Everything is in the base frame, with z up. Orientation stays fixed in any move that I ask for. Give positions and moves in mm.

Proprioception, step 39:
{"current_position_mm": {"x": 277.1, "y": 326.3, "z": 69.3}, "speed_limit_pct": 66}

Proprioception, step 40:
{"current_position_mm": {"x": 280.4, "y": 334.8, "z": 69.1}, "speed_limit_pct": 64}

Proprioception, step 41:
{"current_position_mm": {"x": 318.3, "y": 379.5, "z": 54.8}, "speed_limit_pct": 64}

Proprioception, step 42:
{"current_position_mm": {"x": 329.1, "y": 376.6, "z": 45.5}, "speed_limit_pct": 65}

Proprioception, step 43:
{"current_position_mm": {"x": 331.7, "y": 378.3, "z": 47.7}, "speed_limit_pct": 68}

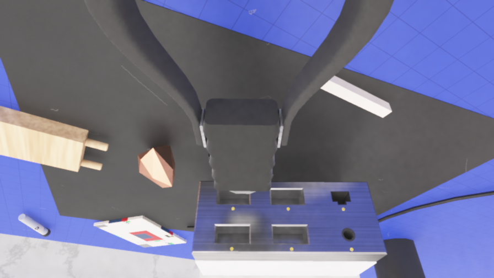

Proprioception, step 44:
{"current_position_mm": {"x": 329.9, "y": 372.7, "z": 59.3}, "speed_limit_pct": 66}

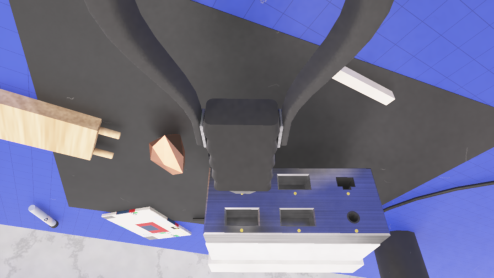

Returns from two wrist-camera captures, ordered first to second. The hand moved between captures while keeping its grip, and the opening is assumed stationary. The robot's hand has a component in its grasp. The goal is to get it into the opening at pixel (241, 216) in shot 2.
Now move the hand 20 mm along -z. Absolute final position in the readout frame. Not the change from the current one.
{"x": 329.9, "y": 372.7, "z": 39.3}
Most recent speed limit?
66%
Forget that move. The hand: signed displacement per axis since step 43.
{"x": -1.8, "y": -5.6, "z": 11.6}
